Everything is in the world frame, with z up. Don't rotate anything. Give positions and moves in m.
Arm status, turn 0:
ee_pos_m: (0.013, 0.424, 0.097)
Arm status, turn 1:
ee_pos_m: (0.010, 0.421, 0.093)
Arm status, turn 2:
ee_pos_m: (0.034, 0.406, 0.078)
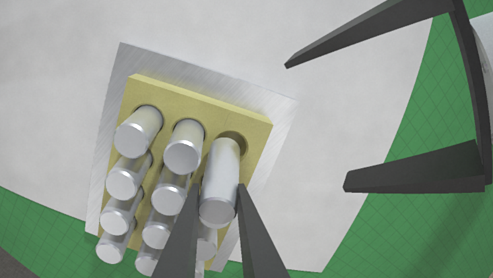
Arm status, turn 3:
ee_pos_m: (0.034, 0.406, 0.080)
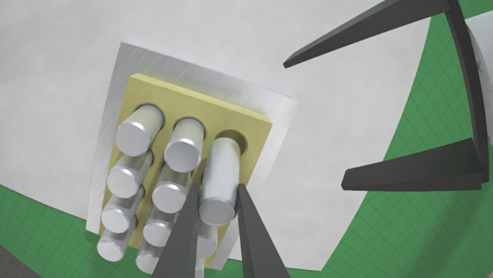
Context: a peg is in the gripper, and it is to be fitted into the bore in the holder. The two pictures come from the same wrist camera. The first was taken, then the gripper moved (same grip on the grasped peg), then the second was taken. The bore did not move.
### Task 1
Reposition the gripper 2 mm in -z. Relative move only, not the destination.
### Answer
(0.000, 0.000, -0.002)
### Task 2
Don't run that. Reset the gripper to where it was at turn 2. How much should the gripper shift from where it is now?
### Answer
(0.000, 0.000, -0.002)
